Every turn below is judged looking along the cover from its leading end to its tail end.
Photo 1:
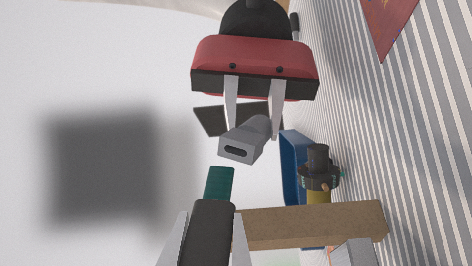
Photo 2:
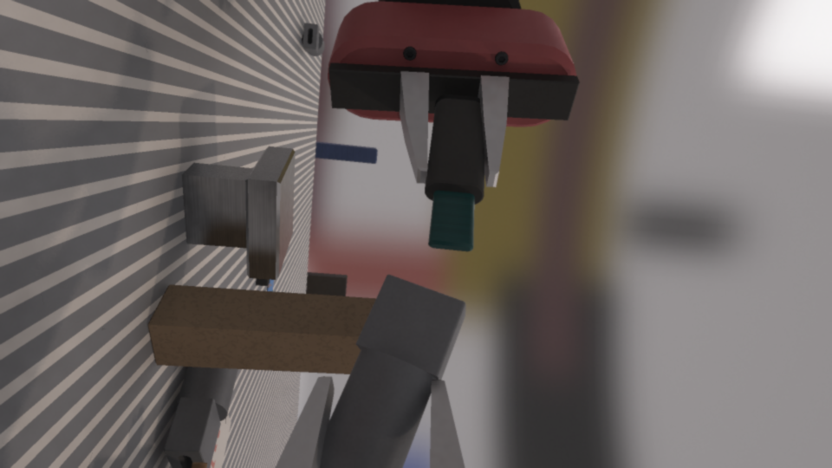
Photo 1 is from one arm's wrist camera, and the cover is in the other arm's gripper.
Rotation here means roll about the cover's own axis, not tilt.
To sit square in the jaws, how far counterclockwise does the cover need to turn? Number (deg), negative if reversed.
3
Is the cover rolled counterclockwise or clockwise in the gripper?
Clockwise
